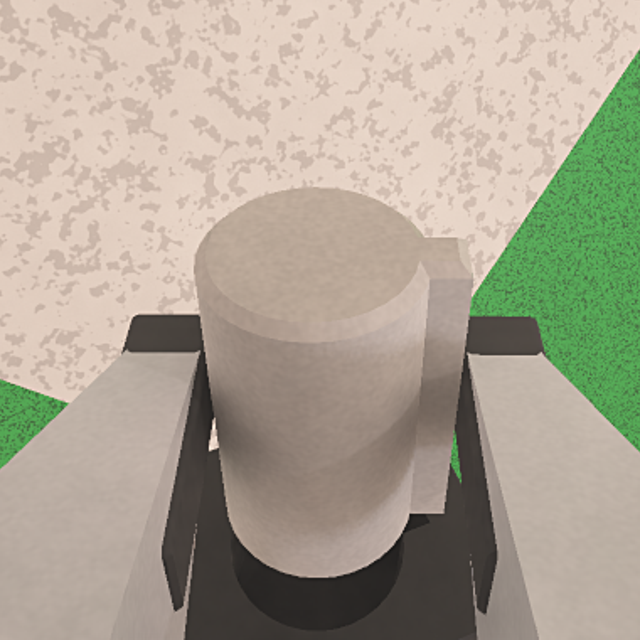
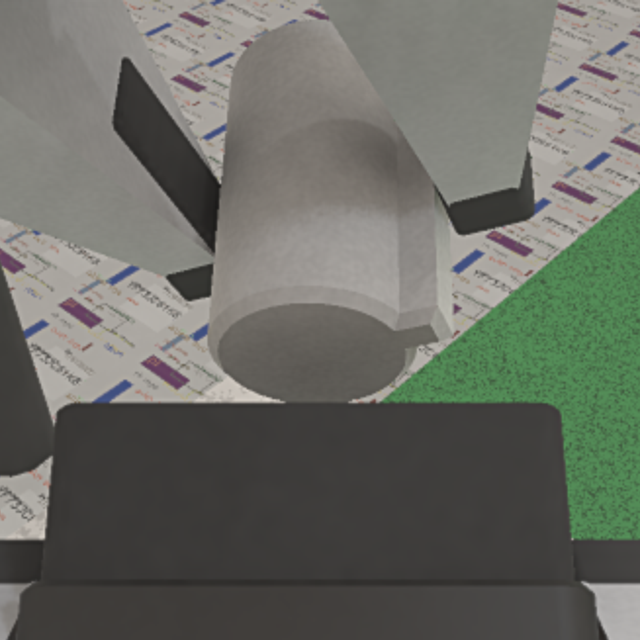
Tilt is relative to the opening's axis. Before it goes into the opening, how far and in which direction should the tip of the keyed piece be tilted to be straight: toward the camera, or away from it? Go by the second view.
7° away from the camera
